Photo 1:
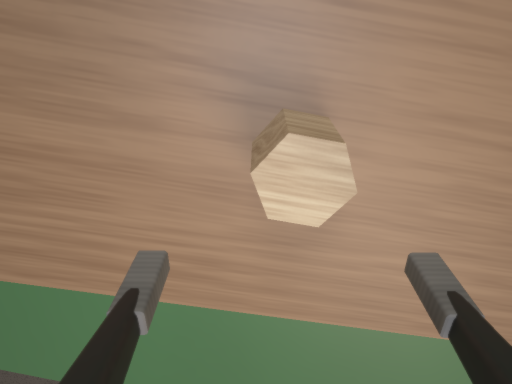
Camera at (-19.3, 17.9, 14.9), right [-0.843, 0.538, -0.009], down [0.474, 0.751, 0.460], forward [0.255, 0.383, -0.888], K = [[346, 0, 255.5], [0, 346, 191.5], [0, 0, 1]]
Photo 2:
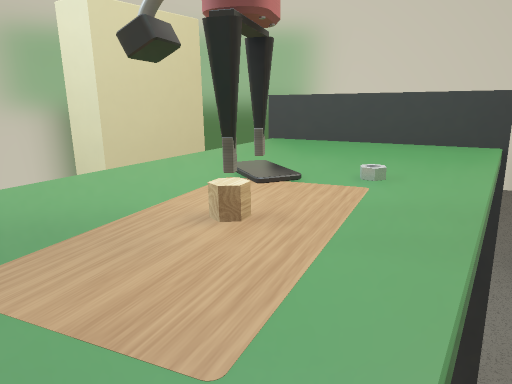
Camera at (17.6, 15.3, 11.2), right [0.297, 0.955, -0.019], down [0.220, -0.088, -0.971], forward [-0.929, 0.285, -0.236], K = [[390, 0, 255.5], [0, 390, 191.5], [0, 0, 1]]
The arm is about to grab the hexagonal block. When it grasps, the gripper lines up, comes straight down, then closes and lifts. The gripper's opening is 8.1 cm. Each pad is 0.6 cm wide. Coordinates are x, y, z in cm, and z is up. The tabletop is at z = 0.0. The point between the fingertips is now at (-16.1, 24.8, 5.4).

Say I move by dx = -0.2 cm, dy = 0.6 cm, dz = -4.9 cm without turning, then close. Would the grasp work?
No
